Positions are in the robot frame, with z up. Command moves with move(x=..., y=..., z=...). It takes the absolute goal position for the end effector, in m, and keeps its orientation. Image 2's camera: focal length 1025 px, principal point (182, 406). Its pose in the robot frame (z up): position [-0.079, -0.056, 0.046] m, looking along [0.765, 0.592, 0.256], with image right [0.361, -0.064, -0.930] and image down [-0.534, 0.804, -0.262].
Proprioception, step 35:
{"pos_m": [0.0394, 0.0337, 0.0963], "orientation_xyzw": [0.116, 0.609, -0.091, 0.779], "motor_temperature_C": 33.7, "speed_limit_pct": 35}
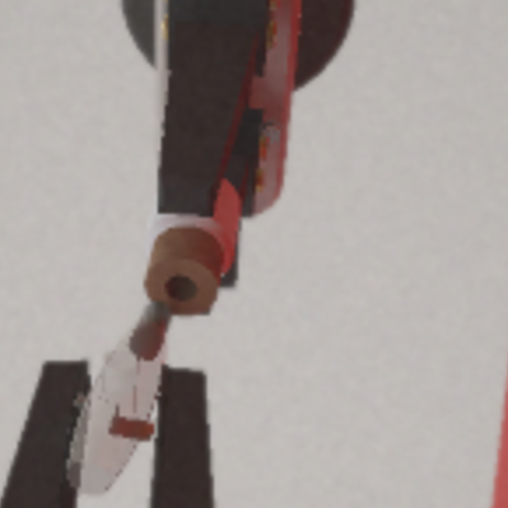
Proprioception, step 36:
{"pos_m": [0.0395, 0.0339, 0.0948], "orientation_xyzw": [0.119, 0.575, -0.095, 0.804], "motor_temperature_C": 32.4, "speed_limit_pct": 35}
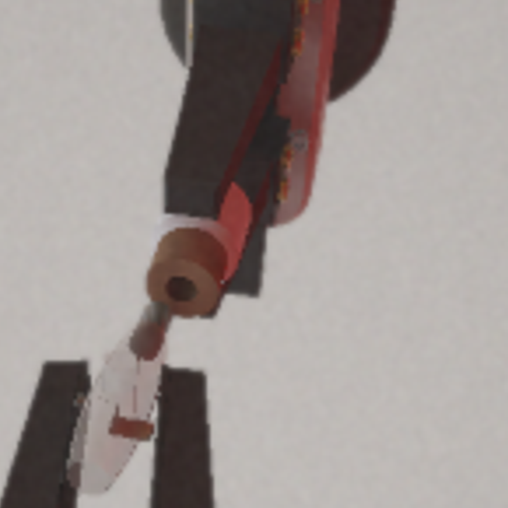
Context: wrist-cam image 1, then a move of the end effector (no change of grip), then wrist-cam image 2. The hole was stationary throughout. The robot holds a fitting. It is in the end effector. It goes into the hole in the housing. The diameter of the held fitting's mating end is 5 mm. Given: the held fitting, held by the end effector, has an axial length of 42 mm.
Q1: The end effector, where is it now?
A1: [0.0395, 0.0339, 0.0948]
